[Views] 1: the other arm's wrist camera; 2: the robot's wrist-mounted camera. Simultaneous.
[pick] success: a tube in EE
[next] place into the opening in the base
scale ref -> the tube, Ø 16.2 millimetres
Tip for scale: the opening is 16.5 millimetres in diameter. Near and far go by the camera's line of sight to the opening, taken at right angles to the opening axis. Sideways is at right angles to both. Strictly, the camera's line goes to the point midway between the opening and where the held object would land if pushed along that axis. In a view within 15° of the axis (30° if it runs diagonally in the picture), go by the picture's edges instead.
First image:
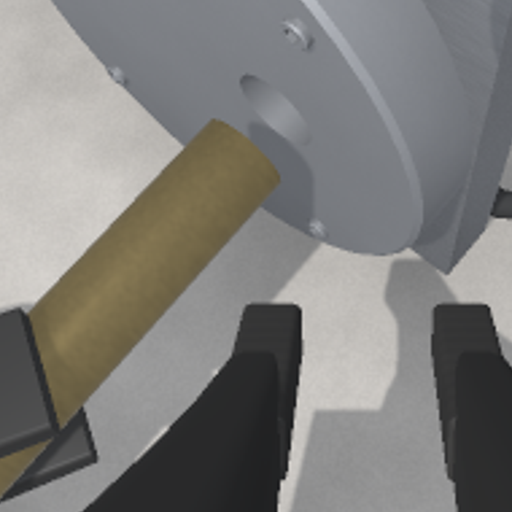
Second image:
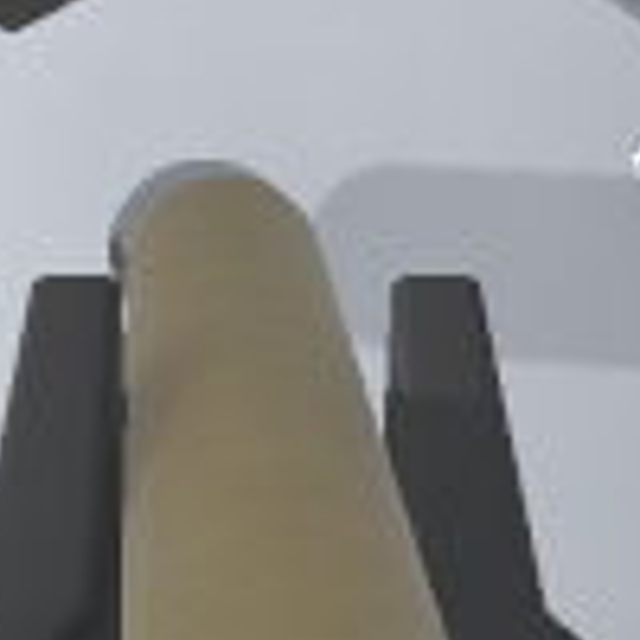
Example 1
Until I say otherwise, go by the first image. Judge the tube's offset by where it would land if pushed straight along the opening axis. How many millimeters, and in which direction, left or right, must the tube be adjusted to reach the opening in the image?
1.4 mm, left
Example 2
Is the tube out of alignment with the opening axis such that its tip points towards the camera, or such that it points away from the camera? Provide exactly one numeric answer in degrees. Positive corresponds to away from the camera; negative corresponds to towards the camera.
-1
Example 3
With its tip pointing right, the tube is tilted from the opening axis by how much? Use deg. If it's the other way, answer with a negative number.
-2
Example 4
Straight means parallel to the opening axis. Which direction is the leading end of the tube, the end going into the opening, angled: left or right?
left
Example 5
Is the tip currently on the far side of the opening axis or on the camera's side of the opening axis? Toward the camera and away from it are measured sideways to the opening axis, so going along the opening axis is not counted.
Far side
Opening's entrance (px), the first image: [275, 110]
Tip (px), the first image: [244, 152]
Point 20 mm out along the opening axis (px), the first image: [195, 190]
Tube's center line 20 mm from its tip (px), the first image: [165, 238]
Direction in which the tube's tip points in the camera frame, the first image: [0.61, -0.73, 0.30]
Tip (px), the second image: [224, 271]
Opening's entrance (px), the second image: [205, 252]
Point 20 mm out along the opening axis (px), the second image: [203, 317]
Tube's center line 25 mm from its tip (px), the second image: [237, 352]
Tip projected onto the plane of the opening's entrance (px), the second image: [224, 244]
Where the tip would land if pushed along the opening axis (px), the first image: [279, 117]
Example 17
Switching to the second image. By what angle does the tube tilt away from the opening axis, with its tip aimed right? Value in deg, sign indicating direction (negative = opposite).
-2
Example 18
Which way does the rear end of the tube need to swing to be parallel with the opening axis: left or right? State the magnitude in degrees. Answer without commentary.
2° left
